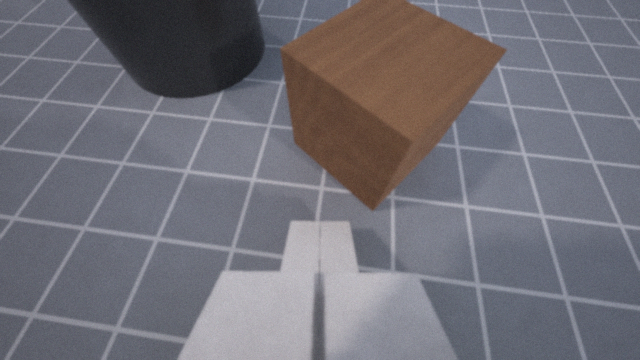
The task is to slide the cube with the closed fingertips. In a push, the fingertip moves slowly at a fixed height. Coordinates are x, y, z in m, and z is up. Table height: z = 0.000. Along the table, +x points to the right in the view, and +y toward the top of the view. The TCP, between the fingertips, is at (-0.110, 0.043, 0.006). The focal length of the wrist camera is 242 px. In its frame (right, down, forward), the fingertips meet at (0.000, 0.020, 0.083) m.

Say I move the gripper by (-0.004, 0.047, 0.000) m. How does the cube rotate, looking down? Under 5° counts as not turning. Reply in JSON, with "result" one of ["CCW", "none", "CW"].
{"result": "CW"}
